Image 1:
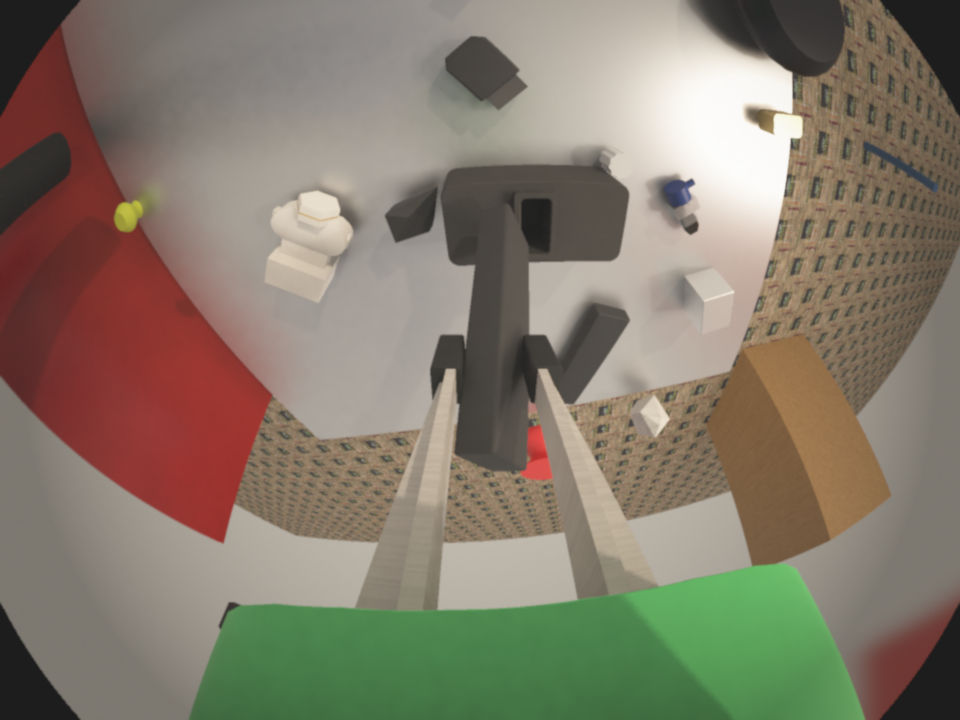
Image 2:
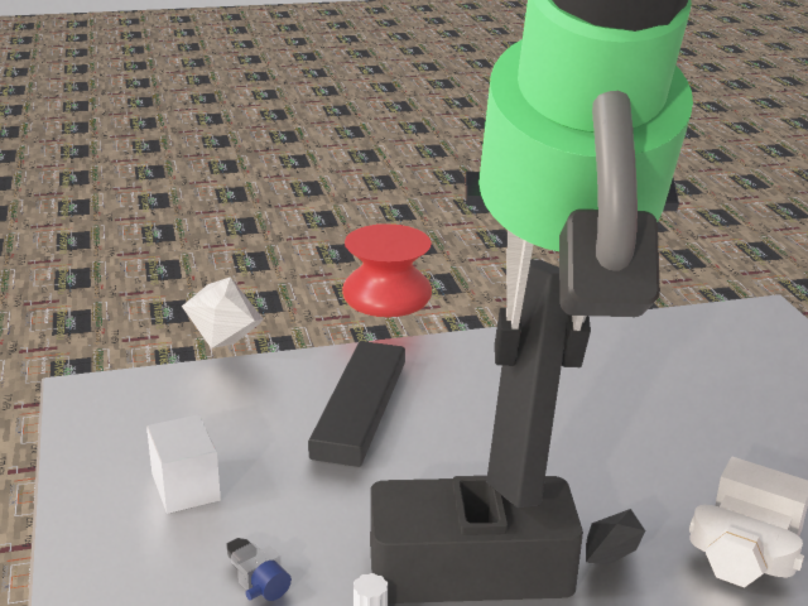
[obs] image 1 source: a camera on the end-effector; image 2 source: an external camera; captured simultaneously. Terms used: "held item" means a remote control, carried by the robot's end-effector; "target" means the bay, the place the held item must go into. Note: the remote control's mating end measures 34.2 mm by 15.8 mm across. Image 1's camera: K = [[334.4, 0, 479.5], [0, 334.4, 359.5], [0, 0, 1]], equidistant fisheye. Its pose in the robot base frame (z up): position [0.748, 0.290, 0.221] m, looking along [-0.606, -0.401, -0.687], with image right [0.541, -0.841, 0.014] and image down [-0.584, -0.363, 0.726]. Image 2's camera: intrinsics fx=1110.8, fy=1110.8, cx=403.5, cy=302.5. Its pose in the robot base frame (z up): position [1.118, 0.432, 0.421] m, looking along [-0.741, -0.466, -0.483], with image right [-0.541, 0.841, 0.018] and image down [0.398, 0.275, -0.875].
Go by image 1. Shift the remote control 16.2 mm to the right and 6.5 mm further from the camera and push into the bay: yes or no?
No. Tilt the remote control's rear end 10° to the right and 13° nearer to the camera, pivoting on its leading end. Turn it 20° clockwise, as seen from its rear end. Then make that move, and guide it straight in.
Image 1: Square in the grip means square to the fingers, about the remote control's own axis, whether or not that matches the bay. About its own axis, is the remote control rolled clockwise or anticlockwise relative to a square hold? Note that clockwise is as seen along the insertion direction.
anticlockwise
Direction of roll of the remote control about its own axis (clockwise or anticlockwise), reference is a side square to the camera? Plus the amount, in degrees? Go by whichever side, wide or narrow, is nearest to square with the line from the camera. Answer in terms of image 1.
anticlockwise, 23°
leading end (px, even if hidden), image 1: (506, 229)
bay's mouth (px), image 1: (535, 227)
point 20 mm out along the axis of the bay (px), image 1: (541, 243)
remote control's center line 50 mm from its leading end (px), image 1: (502, 299)
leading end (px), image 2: (513, 493)
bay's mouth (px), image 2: (479, 500)
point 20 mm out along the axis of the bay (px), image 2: (481, 470)
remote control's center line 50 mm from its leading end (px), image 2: (525, 403)
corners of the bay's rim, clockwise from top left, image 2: (459, 480), (490, 479), (499, 521), (467, 522)
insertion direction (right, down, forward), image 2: [-0.02, 0.88, 0.48]
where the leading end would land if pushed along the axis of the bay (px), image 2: (512, 502)
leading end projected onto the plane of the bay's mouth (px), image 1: (505, 225)
